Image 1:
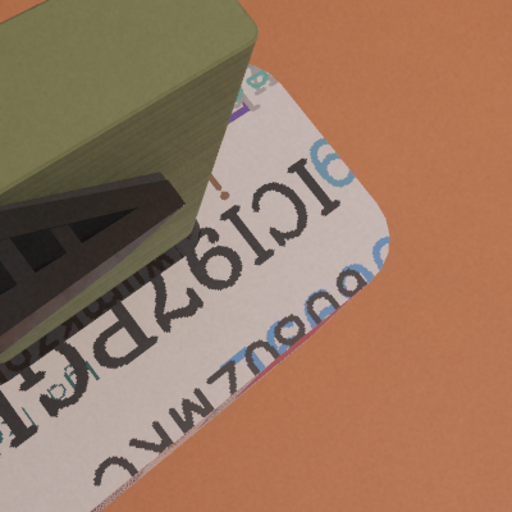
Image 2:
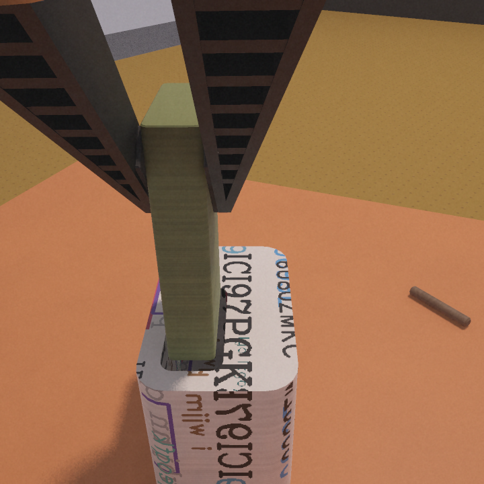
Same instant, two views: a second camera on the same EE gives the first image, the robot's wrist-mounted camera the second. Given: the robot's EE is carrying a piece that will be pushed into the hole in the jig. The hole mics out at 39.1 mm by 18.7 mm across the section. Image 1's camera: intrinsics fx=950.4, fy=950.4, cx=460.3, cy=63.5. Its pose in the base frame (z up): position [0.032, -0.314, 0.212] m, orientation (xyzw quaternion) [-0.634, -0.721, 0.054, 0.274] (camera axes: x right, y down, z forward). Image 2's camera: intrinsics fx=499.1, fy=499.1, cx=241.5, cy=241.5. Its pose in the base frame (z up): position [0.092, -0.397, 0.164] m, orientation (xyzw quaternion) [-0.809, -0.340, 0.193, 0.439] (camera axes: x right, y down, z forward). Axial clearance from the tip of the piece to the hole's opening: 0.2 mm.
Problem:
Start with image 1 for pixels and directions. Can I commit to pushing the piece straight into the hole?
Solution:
Yes. It's lined up and straight, so push it straight in.
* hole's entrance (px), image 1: (69, 265)
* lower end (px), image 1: (76, 259)
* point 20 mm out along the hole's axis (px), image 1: (66, 229)
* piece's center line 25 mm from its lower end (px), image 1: (74, 213)
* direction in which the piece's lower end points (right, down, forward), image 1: [-0.33, 0.42, 0.84]
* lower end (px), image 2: (196, 321)
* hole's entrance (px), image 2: (196, 324)
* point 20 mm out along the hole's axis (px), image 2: (192, 274)
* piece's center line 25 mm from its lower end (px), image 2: (191, 257)
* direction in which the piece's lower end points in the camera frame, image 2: [0.01, 0.84, 0.54]
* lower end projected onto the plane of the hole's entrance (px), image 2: (196, 322)
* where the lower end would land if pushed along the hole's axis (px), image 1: (76, 259)
